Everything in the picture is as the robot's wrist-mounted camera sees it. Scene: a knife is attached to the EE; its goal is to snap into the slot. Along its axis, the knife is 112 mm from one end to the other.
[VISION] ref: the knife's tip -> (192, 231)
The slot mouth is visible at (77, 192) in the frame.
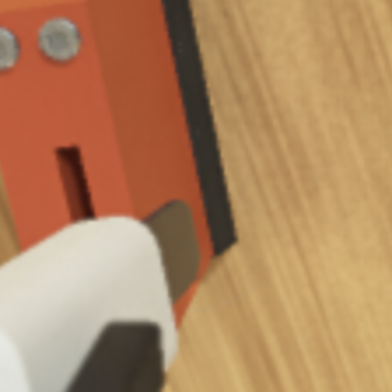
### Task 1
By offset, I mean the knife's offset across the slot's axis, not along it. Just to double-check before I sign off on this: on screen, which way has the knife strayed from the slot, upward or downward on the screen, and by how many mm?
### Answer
Downward, 6 mm
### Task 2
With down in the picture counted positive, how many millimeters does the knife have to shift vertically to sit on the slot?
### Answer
-6 mm
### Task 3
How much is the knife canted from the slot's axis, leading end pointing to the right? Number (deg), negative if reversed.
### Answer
2
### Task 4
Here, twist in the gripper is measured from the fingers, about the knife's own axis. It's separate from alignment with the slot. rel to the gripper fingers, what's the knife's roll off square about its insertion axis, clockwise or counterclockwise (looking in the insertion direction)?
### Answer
counterclockwise
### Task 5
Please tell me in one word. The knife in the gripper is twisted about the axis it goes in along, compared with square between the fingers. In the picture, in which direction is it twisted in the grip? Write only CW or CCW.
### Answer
CCW
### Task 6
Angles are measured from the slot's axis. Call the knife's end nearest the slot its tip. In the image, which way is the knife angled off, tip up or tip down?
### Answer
Tip down
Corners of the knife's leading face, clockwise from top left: (184, 207), (190, 206), (200, 256), (195, 257)
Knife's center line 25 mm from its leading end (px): (160, 260)
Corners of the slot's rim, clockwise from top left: (53, 148), (78, 145), (100, 235), (75, 238)
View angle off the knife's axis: 15°
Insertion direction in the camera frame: [0.02, -0.37, 0.93]
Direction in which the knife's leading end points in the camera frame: [0.05, -0.24, 0.97]
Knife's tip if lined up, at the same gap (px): (72, 197)
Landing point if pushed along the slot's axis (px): (195, 226)
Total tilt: 8°
